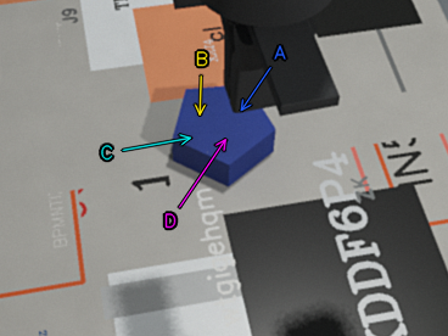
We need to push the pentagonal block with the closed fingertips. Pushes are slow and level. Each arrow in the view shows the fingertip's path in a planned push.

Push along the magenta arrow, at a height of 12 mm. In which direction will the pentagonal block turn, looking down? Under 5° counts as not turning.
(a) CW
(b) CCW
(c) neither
b
